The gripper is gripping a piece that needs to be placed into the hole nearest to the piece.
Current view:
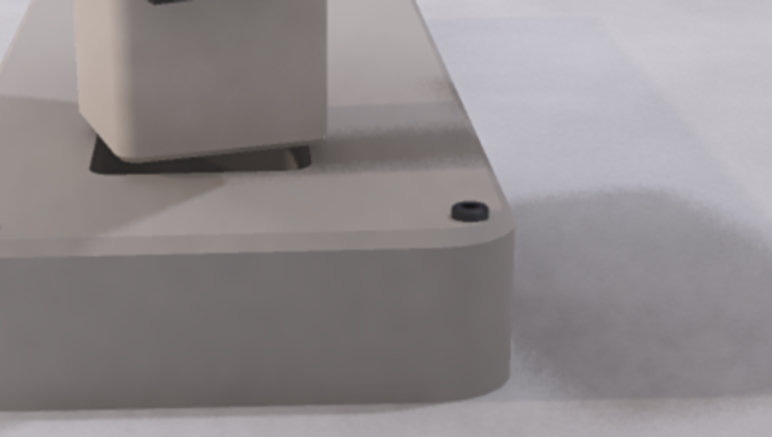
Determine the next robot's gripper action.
Twist the piece 16° clockwise, as seen from its upper end. Then push it straight in.
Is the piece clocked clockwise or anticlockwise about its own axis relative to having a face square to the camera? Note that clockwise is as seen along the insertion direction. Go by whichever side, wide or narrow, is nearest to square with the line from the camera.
Anticlockwise
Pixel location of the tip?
[199, 127]
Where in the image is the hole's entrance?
[201, 142]
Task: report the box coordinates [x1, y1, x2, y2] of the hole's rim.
[87, 112, 312, 175]
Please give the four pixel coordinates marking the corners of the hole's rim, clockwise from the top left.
[101, 117], [304, 112], [312, 170], [87, 175]
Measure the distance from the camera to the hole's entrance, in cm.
23.7 cm
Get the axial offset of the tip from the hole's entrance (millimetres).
1.9
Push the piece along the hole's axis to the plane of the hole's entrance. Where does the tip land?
[200, 143]
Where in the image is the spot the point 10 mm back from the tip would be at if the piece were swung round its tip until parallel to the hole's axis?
[197, 48]
